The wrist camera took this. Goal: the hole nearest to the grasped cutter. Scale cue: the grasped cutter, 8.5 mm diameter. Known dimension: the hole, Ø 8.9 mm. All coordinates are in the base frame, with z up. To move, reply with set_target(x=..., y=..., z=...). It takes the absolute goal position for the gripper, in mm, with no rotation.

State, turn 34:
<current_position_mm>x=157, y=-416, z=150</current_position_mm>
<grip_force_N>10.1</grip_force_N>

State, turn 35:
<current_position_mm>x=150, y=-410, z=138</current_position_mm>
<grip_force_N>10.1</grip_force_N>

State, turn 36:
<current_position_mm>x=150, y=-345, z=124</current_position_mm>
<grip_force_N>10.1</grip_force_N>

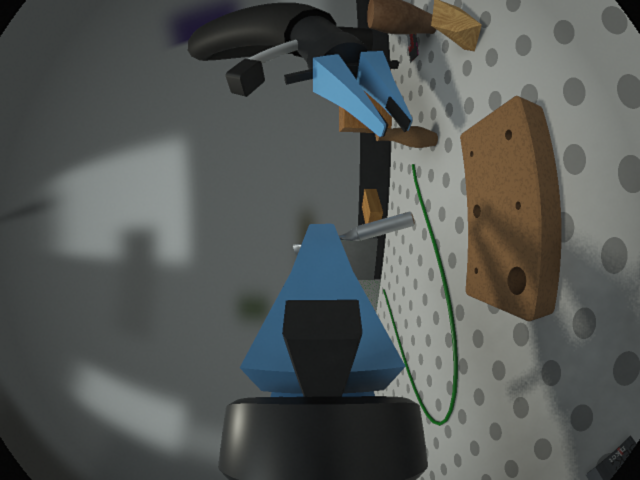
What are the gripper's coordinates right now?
x=150, y=-345, z=124
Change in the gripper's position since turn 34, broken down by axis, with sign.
x=-7, y=71, z=-26
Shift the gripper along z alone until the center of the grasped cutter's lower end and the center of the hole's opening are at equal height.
set_target(x=150, y=-345, z=73)
